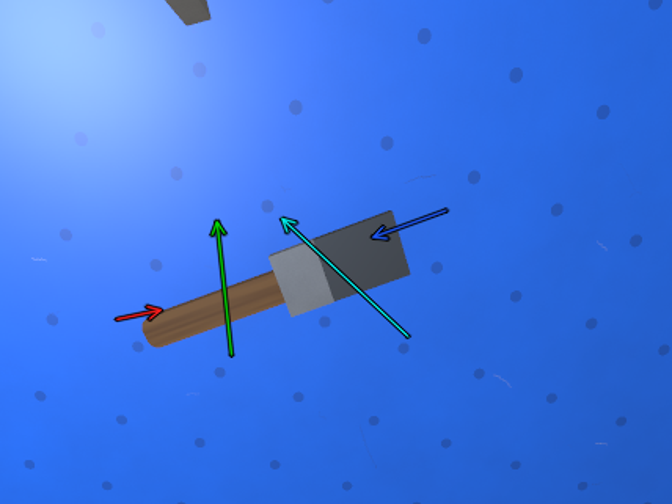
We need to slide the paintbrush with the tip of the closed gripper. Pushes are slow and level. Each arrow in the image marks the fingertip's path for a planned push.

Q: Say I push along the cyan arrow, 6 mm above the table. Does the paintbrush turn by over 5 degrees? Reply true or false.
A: true
